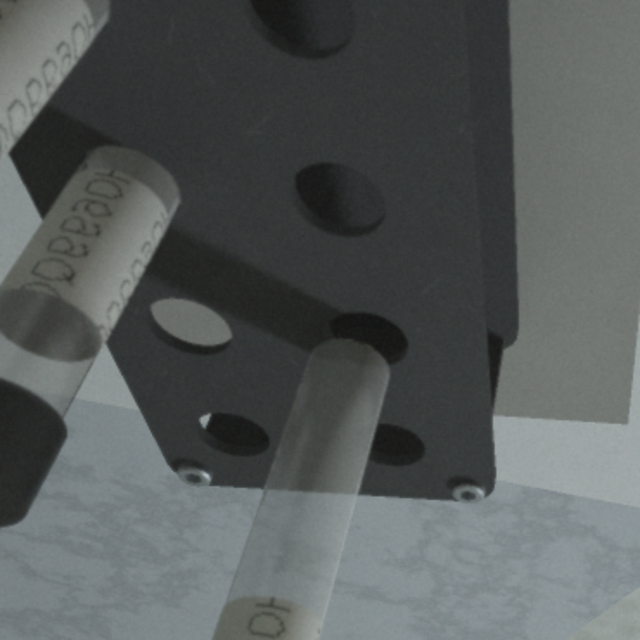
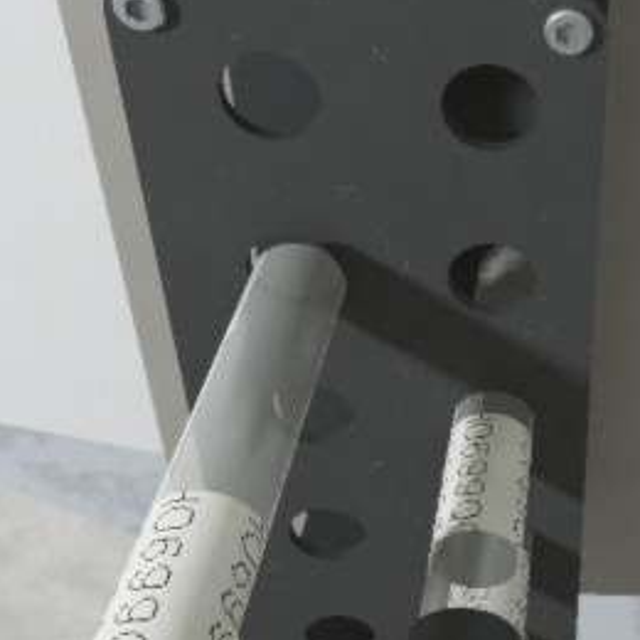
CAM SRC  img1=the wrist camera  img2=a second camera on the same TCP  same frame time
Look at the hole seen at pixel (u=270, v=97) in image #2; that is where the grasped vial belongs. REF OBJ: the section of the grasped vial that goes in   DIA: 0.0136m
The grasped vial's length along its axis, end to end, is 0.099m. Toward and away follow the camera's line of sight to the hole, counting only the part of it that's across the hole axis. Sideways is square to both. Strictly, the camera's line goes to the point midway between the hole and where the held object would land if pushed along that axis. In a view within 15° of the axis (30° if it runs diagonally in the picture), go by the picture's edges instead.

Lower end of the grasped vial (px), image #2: (301, 275)
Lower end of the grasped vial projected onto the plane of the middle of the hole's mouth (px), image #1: (355, 347)
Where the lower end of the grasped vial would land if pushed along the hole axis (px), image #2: (306, 261)
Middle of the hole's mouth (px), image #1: (389, 445)
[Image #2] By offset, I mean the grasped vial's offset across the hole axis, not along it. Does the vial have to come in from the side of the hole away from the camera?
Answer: Yes
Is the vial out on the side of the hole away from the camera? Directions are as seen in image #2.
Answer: Yes
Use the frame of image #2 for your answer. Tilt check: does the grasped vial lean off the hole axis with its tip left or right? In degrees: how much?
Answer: 0°
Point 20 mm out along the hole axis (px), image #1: (368, 531)
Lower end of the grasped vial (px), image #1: (351, 362)
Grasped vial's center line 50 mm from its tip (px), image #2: (205, 536)
